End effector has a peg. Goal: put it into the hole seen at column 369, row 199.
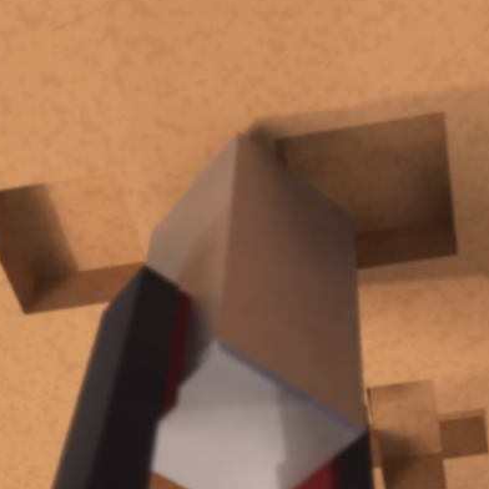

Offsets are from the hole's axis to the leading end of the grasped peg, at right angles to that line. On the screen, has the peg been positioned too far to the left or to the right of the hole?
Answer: It has been positioned too far to the left.
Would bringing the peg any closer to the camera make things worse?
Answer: No
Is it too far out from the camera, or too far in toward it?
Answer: Too far out from the camera, 2 mm.
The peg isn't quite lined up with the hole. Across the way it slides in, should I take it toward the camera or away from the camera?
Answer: toward
